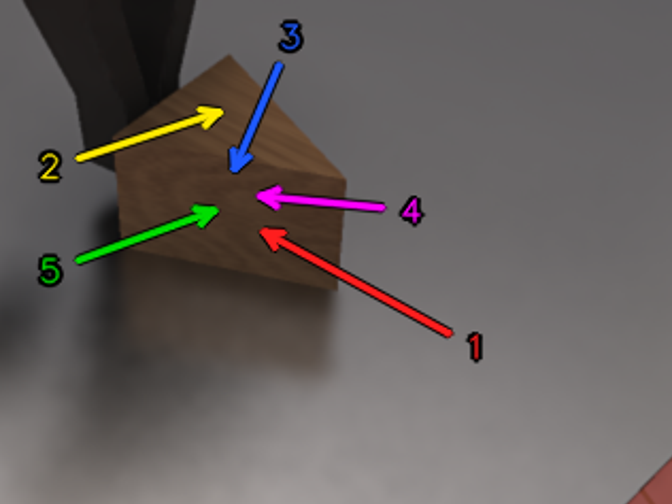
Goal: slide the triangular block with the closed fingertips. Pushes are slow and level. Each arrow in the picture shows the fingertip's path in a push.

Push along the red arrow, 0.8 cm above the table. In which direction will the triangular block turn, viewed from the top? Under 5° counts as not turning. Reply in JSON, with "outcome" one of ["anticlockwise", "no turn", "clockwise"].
{"outcome": "no turn"}

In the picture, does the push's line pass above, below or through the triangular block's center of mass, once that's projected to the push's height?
Through it

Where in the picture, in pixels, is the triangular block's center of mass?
(228, 177)

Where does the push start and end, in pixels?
From (448, 333) to (264, 232)
